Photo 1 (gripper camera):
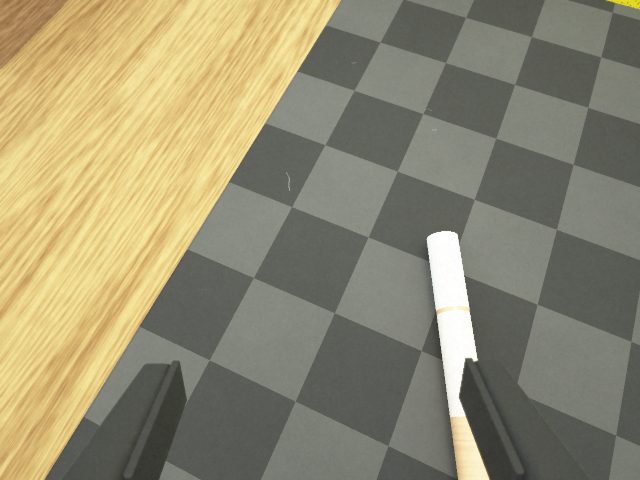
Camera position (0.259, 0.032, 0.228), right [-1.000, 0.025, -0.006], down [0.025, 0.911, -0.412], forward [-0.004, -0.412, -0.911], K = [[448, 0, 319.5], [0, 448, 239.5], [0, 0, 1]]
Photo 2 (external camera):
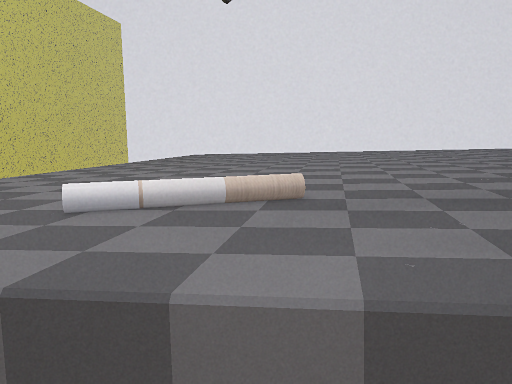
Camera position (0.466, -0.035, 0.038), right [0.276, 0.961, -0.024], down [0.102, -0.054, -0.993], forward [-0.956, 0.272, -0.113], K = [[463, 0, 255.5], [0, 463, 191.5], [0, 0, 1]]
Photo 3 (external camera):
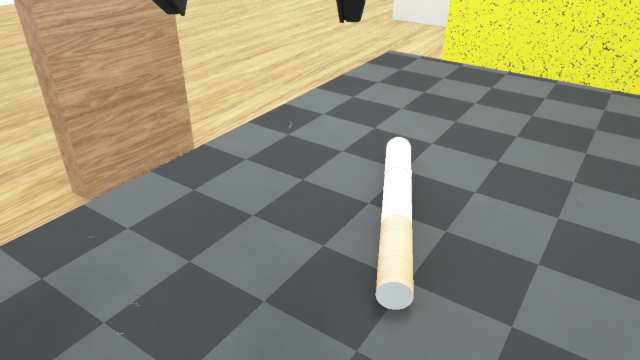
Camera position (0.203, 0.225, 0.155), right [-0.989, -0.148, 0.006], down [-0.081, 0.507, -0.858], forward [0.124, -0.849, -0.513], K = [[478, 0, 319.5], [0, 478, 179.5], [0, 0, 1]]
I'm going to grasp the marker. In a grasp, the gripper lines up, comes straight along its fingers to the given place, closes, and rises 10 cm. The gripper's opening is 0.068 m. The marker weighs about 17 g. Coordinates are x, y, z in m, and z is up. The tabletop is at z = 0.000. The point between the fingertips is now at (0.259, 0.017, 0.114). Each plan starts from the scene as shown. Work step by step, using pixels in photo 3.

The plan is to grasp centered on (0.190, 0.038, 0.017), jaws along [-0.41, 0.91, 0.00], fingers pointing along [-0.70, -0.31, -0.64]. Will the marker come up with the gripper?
Open fingertips: (377, 194) and (437, 278)
Their height above the table: 0.017 m
Way in: clear.
The fingers overlap it by 0.006 m from their tips.
They meet a corner or a slope.
That's too steep for friction to hold.
Answer: No.

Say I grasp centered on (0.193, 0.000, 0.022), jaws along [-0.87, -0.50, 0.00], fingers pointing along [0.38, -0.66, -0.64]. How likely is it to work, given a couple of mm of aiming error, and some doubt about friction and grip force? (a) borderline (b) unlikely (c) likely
Open fingertips: (340, 193) and (451, 170)
Their height above the table: 0.022 m
Way in: clear.
Between the pads: nothing. They close 0.001 m to the side of it.
Answer: b

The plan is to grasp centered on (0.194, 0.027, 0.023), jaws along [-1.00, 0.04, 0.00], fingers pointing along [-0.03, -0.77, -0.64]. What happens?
Open fingertips: (328, 199) and (467, 214)
Their height above the table: 0.023 m
Way in: clear.
Between the pads: nothing. They close 0.003 m to the side of it.
Answer: The fingers miss it, and close on air.

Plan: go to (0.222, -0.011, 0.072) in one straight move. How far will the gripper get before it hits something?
Path of the gripper's tip: (262, 5) to (349, 82)
Height above the table: 0.114 m to 0.072 m
Nothing is in the way.
Answer: All the way
